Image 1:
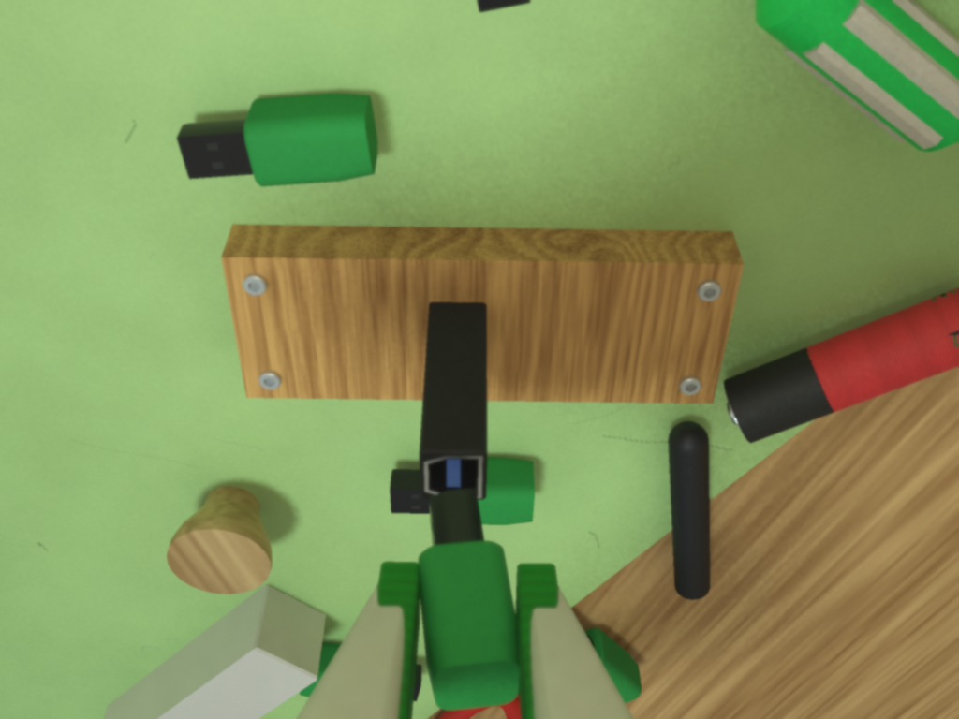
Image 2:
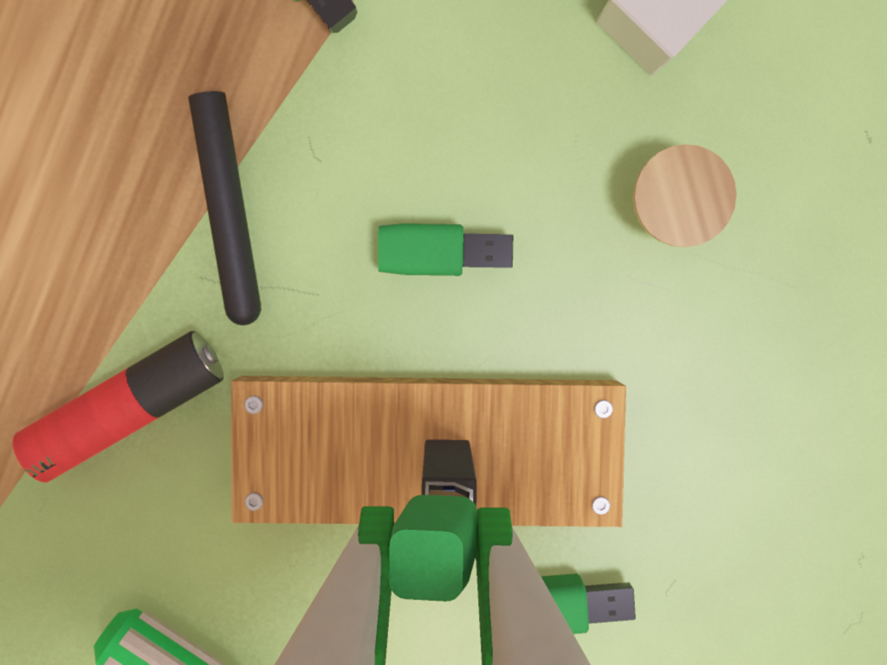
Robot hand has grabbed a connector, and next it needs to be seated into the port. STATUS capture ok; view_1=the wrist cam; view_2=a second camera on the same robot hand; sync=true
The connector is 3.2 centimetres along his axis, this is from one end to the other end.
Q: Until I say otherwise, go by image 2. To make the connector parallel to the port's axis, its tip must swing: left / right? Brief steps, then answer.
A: Tip at [449, 511]
30 mm back along its center line: [427, 561]
If it were straight, that would be at [451, 564]
The difference has a component of 24.0 px left
At about 6.42 px/mm, that's 24.0 / 6.42 = 3.7 mm
Its rear end leans asin(3.7 / 30) = 7° that way, so its tip points right
Answer: Left
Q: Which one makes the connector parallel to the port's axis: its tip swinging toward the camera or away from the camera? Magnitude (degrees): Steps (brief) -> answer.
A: If it were straight, the connector would be seen about 16° from end-on
It's seen about 16° from end-on
Its rear end leans 16 - 16 = 0°
Answer: 0°
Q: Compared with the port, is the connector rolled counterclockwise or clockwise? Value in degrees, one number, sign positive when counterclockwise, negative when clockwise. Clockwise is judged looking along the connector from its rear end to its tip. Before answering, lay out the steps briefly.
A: Across its tip, its midline runs from [430, 510] to [468, 511]
Matched to the port, that would run from [430, 510] to [468, 511]
So it's rolled about 0°
Answer: 0
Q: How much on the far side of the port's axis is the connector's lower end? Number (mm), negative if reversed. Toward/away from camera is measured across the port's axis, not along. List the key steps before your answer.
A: Image 2: tip at [449, 511], port at [448, 507]
Image 1: tip at [452, 505], port at [453, 477]
Let g be the gap along the axis, d the offset away from image 2's camera, and s the offset to the right in image 2
s ≈ 0.1 mm
In image 2 it looks 0.7 mm out along the axis: 0.27 g + 0.96 d = 0.7
In image 1 it looks 4.5 mm out along the axis: 0.73 g - 0.68 d + 0.05 s = 4.5
Solving: g = 5.4 mm, d = -0.8 mm
Answer: -0.8
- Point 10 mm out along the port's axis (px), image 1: [451, 525]
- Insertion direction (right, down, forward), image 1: [0.00, -0.65, 0.76]
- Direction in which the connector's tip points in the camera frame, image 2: [0.12, -0.06, 0.99]
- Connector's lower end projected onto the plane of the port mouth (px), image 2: [449, 503]
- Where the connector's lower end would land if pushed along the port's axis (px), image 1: [453, 480]
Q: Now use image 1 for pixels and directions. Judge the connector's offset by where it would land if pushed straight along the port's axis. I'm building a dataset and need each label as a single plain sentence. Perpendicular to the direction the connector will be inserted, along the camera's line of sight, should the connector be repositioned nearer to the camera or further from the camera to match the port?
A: It should be repositioned nearer to the camera.
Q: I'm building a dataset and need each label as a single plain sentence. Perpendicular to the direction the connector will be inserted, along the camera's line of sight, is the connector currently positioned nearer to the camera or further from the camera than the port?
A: It is positioned further from the camera.
